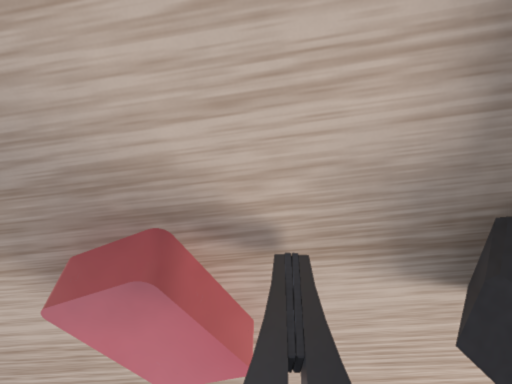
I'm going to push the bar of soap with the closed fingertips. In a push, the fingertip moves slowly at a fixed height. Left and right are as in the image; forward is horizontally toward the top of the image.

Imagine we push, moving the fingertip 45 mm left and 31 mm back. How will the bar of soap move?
It slides along with almost no turn.
